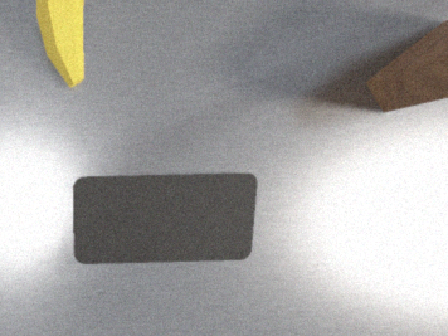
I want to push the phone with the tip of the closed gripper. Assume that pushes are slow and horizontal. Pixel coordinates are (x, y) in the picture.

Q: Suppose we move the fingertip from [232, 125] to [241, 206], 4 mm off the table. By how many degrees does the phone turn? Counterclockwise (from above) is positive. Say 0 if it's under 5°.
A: -19
